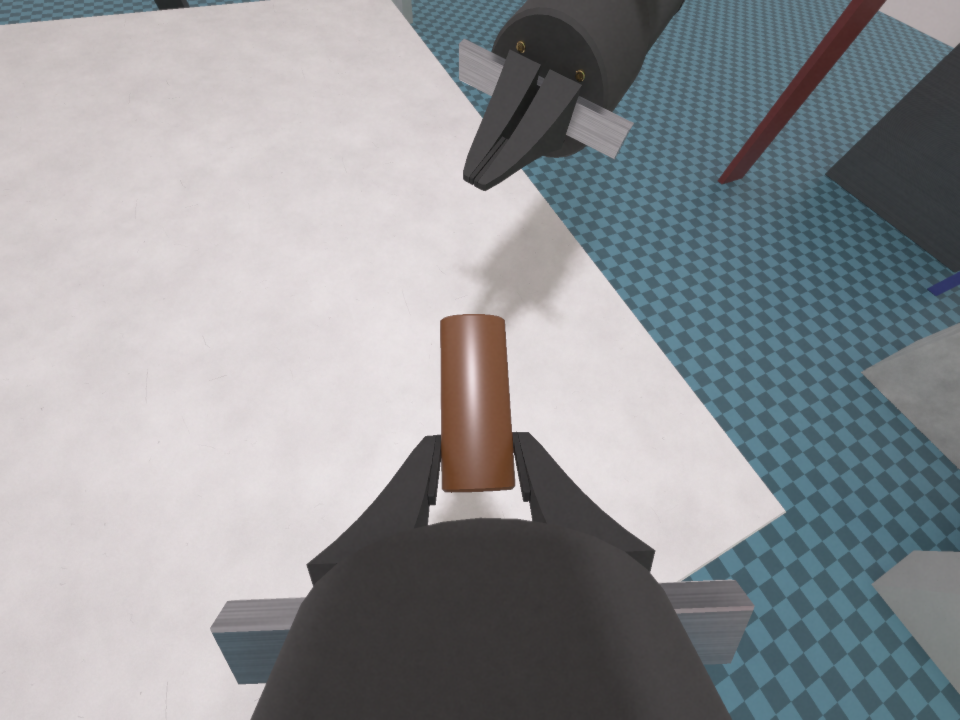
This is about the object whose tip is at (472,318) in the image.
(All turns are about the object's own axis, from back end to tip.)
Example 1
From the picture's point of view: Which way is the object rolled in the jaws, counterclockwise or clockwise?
Clockwise
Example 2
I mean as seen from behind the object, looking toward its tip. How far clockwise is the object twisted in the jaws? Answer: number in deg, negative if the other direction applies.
+5
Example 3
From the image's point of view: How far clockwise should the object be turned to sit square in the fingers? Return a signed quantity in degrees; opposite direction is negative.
-5
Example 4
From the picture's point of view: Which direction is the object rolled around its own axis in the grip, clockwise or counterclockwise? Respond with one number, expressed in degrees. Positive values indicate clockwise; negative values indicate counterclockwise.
+5
